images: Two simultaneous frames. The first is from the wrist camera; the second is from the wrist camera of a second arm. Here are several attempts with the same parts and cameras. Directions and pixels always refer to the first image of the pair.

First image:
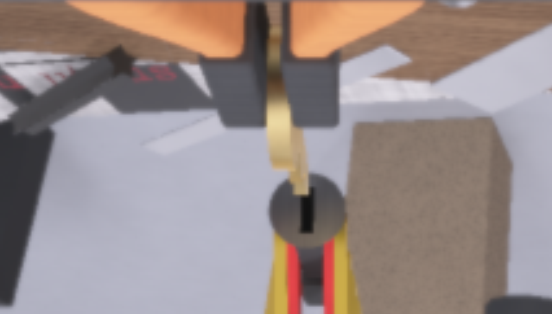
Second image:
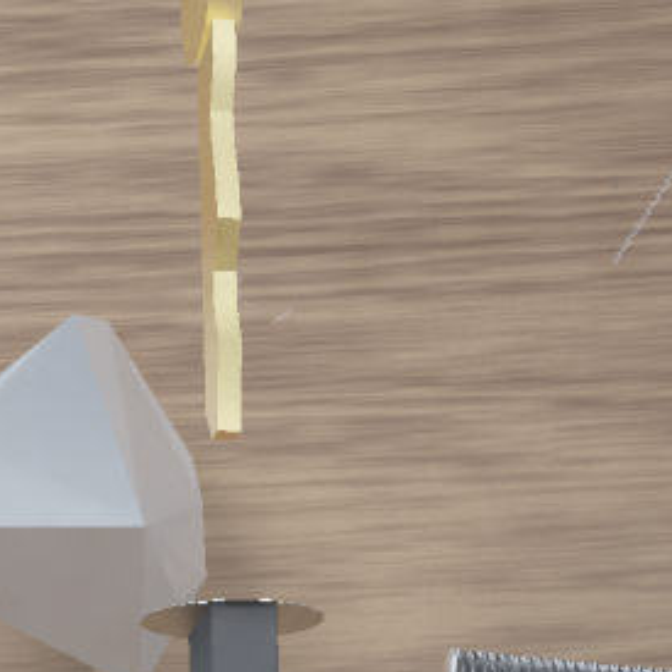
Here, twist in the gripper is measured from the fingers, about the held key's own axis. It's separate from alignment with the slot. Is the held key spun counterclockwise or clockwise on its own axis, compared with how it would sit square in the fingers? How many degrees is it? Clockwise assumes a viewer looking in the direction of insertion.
0°
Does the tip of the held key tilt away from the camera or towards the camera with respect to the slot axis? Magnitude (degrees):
0°
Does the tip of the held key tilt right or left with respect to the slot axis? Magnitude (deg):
0°
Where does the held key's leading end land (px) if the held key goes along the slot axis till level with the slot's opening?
(307, 209)

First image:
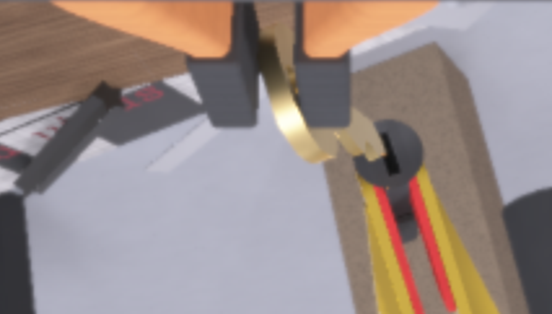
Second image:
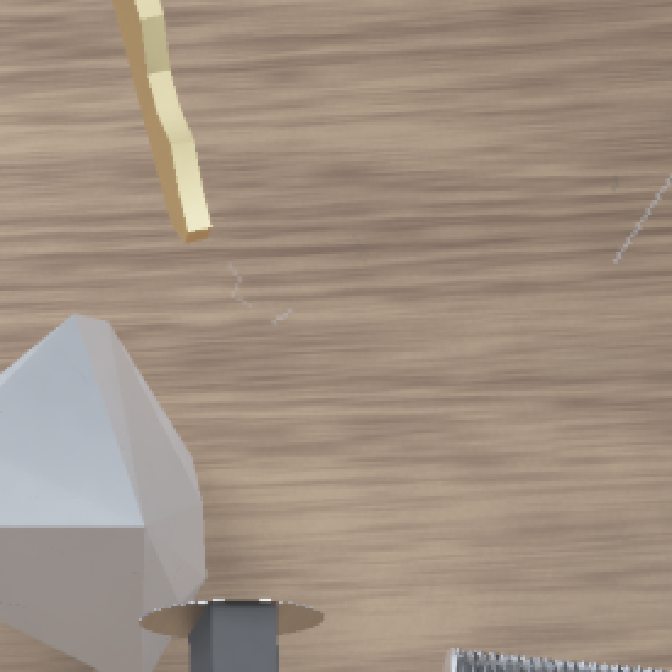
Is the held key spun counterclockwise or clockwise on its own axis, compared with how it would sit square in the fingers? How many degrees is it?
counterclockwise, 18°
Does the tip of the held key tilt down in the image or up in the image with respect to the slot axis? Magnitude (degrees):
up, 5°
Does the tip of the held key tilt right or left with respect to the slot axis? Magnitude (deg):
right, 12°
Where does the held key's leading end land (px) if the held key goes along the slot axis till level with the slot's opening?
(384, 187)
